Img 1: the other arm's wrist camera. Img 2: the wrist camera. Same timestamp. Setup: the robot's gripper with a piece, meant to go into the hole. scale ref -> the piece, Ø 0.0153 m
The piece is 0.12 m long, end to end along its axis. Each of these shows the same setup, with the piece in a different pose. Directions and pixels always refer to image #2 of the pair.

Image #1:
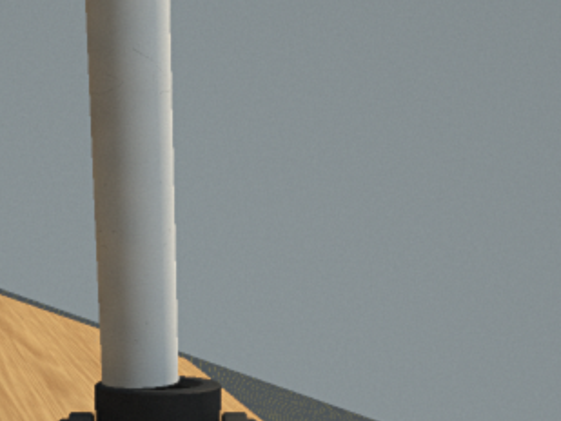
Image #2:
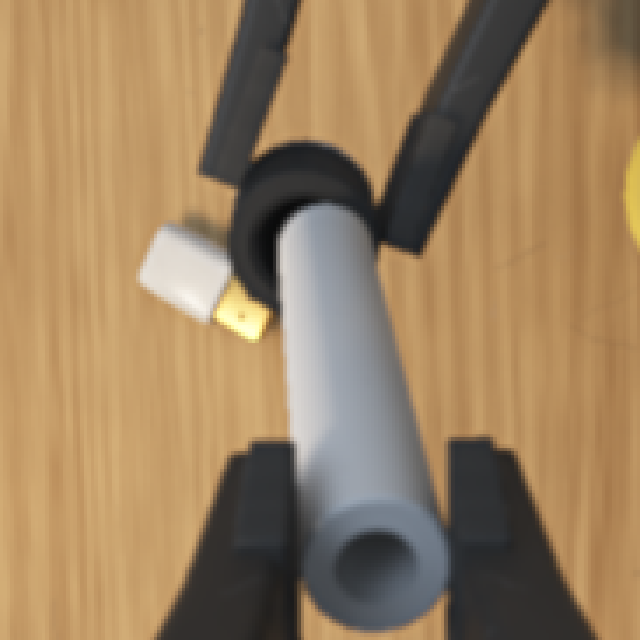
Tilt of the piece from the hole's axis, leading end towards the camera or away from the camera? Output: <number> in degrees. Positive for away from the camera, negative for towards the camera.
1.1

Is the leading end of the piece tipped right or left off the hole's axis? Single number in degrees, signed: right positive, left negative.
-2.2

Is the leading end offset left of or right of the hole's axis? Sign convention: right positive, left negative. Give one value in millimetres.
3.6

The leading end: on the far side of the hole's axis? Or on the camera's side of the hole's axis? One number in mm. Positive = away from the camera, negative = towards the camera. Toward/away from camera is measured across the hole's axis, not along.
0.5
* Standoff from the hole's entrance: 0.5 mm

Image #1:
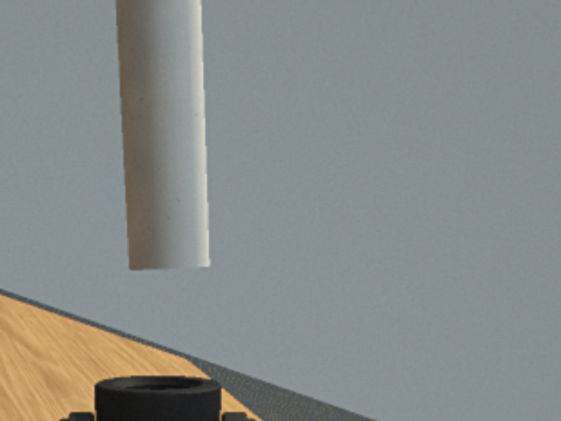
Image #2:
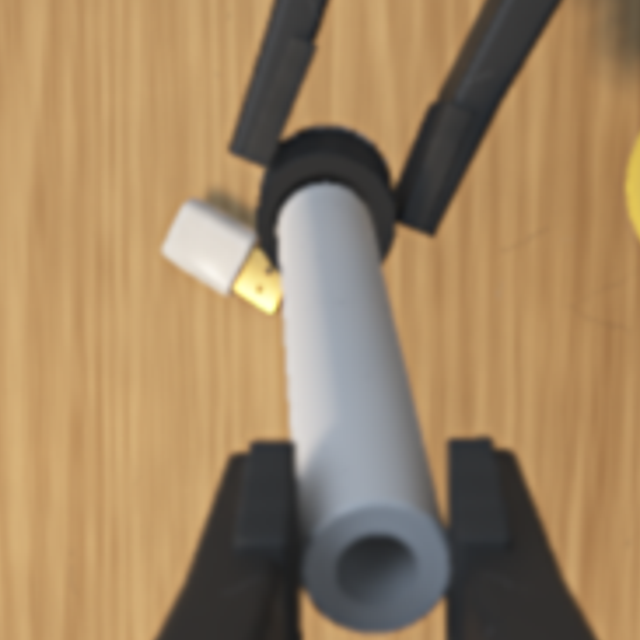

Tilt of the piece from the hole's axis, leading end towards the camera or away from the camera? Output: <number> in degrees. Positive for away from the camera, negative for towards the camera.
-0.1

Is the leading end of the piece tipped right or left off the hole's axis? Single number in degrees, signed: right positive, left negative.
-2.8

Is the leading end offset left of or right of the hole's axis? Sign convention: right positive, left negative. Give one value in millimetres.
-0.1

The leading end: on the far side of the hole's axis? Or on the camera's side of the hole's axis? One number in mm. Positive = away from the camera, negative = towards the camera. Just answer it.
-5.5
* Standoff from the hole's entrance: 22.8 mm
